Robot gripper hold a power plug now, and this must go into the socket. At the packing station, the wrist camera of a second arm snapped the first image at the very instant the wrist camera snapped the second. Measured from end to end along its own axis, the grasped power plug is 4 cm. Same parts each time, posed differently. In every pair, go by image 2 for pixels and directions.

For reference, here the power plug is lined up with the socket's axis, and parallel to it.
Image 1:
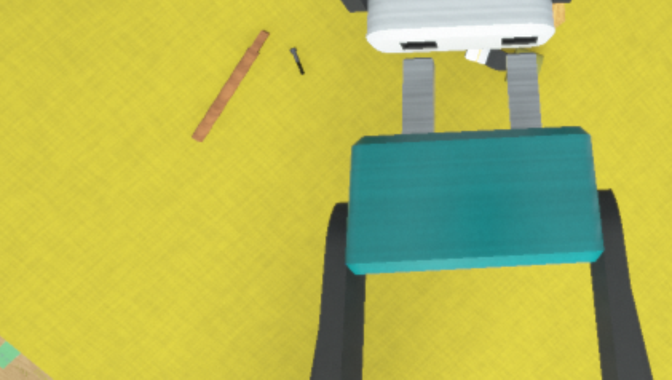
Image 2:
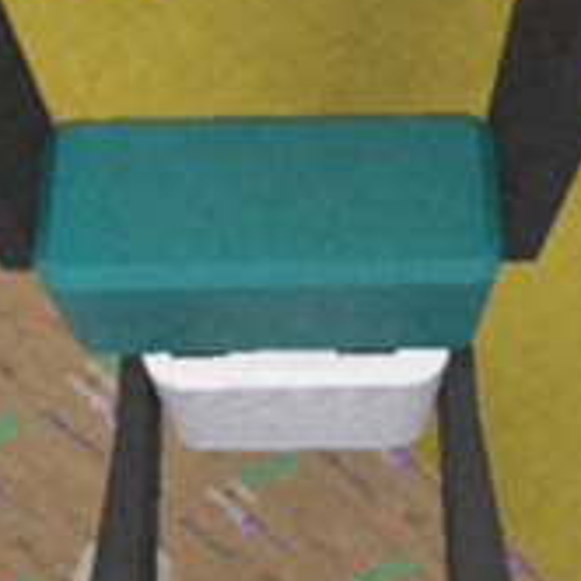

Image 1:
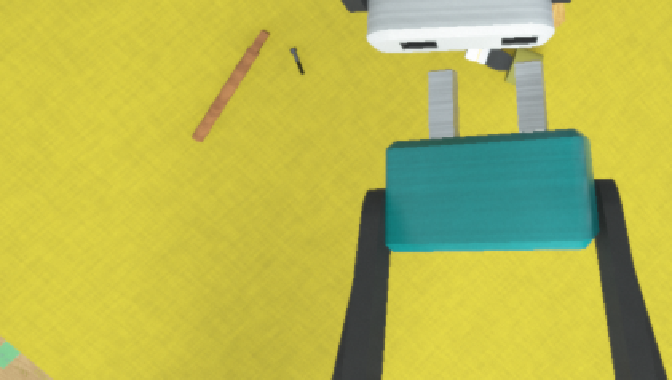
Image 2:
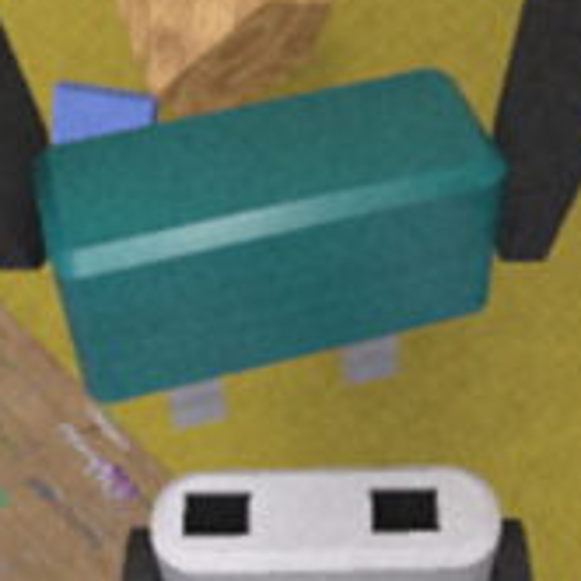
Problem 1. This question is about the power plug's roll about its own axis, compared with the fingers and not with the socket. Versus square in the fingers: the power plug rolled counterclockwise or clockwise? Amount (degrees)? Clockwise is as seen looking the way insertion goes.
Counterclockwise, 16°

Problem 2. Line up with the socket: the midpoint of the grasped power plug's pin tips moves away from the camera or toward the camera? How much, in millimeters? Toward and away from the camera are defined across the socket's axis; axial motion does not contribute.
Toward, 16 mm
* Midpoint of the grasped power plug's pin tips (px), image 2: [283, 391]
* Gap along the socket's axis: 1 mm

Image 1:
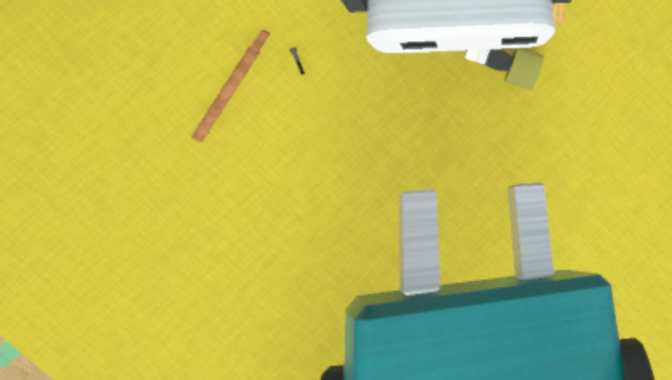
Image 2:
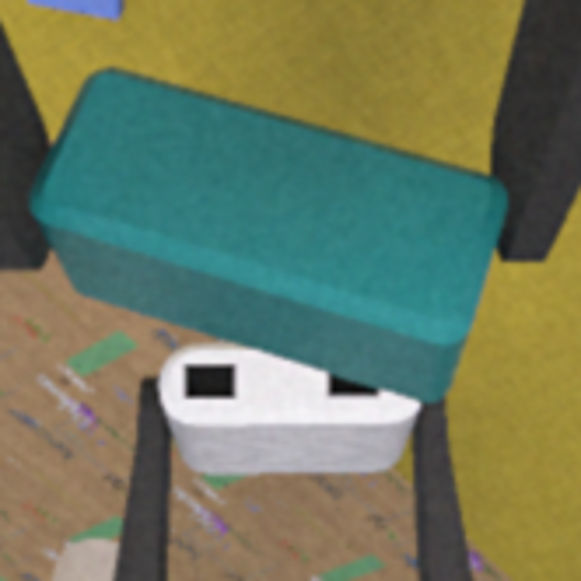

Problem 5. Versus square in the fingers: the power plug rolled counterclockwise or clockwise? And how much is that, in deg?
Clockwise, 19°

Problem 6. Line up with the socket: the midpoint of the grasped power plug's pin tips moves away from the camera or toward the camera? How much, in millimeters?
Away, 2 mm
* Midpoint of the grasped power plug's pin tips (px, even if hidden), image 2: [281, 328]
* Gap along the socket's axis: 30 mm

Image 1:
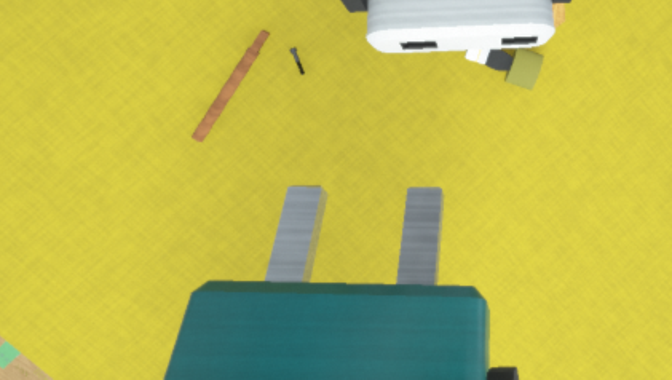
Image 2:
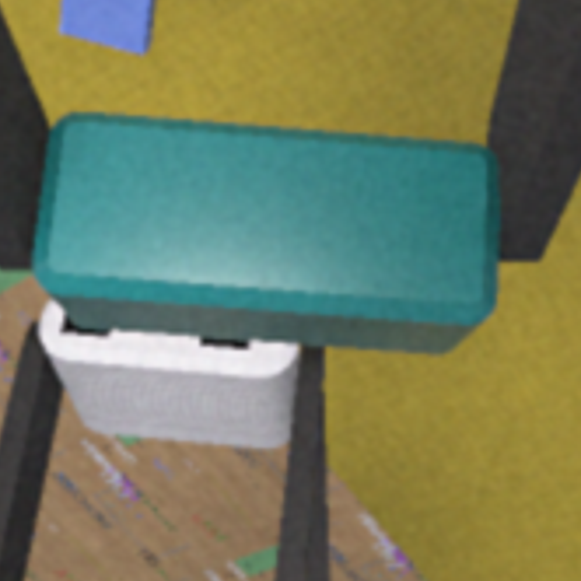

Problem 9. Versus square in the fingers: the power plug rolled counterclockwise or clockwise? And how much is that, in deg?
Clockwise, 5°

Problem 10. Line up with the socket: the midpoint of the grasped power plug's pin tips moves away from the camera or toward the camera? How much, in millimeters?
Away, 13 mm
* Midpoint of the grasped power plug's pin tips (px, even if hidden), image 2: [269, 293]
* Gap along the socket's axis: 29 mm
